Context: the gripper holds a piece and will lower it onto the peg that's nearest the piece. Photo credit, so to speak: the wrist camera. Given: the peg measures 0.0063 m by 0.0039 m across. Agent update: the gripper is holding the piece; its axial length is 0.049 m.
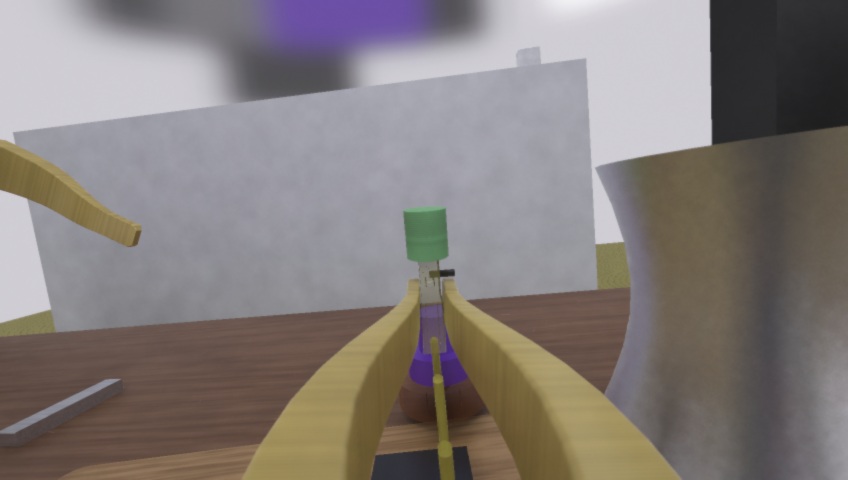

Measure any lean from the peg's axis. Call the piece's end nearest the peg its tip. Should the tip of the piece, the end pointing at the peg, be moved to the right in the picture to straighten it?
Yes

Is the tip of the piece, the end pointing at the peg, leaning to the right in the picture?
No

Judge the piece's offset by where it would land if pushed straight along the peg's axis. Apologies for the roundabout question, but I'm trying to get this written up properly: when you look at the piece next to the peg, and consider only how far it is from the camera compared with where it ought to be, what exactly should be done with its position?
Move it farther from the camera

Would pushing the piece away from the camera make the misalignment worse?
No

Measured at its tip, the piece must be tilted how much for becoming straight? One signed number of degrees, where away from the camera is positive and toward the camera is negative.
-5°
